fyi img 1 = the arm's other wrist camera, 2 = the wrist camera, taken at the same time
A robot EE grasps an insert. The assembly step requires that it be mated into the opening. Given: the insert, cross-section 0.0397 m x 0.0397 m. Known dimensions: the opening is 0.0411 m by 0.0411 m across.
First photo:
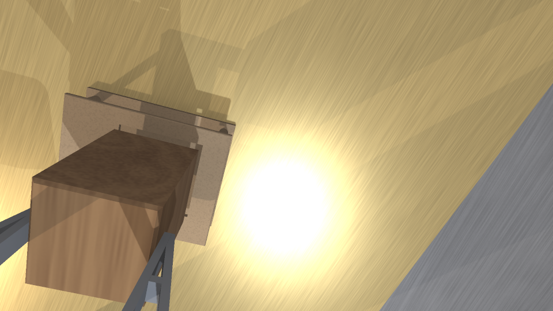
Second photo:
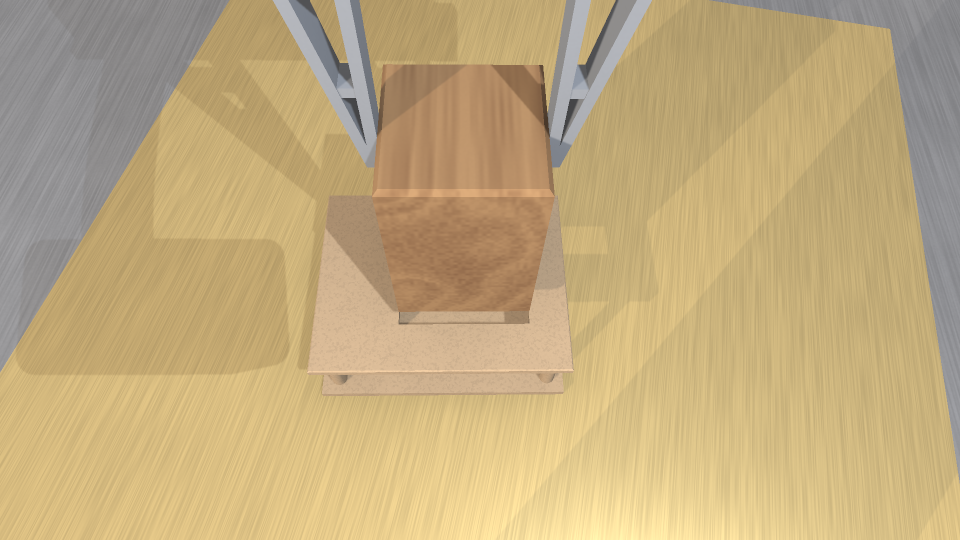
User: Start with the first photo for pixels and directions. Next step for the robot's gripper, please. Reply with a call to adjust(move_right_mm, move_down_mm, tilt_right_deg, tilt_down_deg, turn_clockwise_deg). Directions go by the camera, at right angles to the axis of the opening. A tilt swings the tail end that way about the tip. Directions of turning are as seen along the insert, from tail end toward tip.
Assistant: adjust(-0.1, 0.3, 0, 0, 0)
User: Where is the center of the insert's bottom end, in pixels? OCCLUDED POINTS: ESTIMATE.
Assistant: (151, 176)
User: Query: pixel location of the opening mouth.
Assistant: (154, 172)
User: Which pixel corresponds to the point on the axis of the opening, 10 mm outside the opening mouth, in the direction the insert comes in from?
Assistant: (148, 180)
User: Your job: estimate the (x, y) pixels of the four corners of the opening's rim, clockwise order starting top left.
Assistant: (119, 124), (202, 145), (187, 217), (108, 199)
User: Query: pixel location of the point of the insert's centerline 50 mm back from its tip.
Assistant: (107, 228)
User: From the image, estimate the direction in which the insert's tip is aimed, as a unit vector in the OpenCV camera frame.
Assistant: [-0.02, -0.31, 0.95]
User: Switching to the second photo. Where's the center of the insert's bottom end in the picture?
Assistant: (464, 256)
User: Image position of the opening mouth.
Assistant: (464, 266)
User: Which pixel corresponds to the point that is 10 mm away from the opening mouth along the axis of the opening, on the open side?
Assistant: (463, 251)
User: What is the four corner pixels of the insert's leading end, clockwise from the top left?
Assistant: (408, 208), (519, 208), (525, 309), (403, 309)
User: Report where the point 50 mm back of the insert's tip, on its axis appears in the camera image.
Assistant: (463, 157)
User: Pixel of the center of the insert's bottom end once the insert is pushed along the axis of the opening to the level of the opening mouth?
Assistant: (464, 265)
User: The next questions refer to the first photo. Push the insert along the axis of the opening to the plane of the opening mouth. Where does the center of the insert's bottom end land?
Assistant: (154, 172)
